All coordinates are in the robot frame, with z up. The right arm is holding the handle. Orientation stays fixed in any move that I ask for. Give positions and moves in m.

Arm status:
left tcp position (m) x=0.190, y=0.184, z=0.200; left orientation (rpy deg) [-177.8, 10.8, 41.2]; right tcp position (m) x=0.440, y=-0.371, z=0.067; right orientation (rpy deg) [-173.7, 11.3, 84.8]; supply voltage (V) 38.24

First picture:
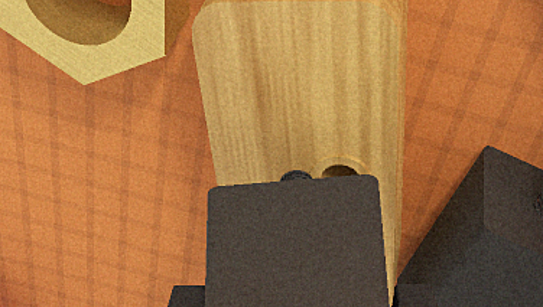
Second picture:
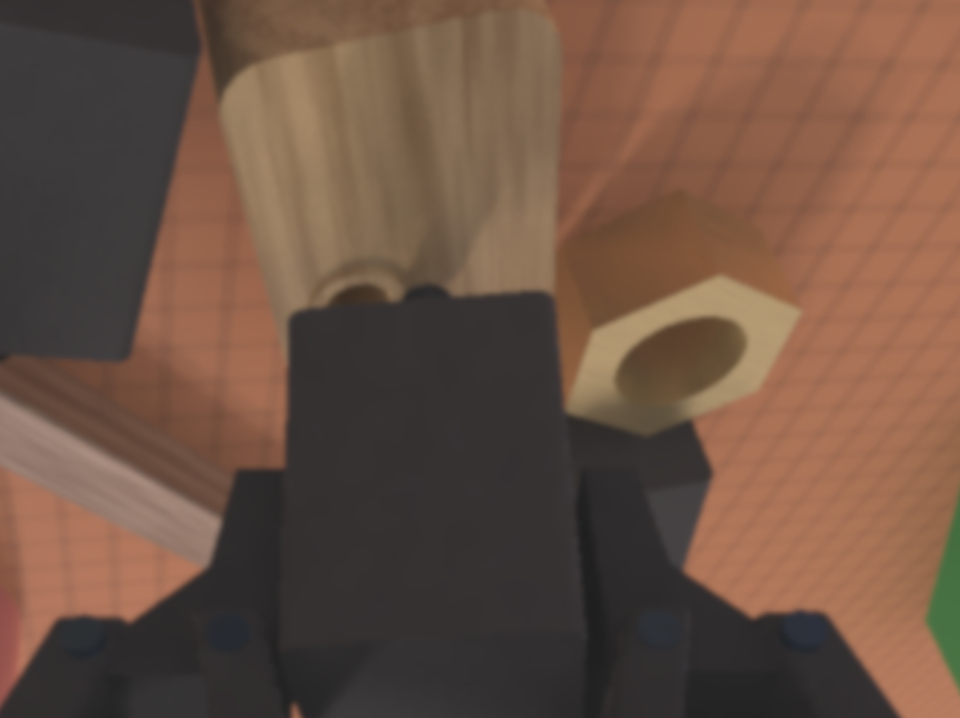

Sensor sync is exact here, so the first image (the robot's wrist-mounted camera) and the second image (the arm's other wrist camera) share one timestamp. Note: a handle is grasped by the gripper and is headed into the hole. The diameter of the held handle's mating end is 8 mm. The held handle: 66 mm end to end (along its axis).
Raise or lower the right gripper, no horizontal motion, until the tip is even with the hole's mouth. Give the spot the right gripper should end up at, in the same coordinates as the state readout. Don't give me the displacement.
x=0.440, y=-0.371, z=0.066

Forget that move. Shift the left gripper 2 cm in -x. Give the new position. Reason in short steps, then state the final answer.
Now at x=0.190, y=0.184, z=0.200
Move by x=-0.020, y=0.000, z=0.000
x: 0.190 - 0.020 = 0.170
y: 0.184 + 0.000 = 0.184
z: 0.200 + 0.000 = 0.200
Answer: x=0.170, y=0.184, z=0.200
